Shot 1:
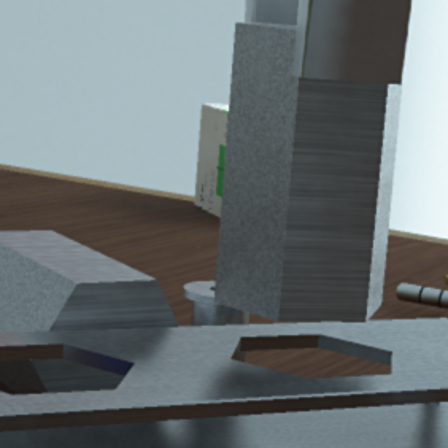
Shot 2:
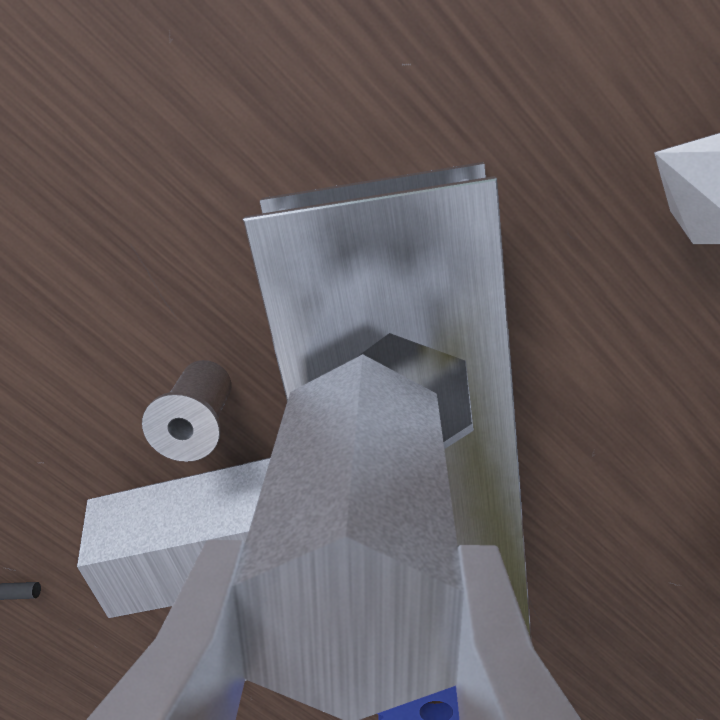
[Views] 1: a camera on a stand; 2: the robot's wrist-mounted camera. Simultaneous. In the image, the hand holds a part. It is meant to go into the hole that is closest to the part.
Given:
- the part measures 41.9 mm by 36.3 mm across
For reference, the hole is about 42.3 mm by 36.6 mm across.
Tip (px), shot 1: (299, 303)
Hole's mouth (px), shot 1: (313, 355)
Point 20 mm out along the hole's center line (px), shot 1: (321, 271)
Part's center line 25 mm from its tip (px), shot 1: (308, 200)
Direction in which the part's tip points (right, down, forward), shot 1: [-0.09, 0.98, 0.16]
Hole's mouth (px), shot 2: (401, 405)
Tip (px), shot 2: (363, 429)
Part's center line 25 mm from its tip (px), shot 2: (359, 488)
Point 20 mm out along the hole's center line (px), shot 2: (402, 446)
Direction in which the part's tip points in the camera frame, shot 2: [0.04, -0.43, 0.90]
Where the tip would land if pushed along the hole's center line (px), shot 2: (364, 409)
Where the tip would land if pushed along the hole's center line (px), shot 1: (295, 344)
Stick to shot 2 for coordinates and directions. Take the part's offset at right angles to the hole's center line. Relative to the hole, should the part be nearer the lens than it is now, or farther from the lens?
Nearer
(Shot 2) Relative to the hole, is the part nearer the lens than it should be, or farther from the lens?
Farther
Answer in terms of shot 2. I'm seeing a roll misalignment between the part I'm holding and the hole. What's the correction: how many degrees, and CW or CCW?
9° CCW
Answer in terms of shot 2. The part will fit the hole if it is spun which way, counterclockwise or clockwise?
counterclockwise
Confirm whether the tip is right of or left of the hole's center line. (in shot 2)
Left
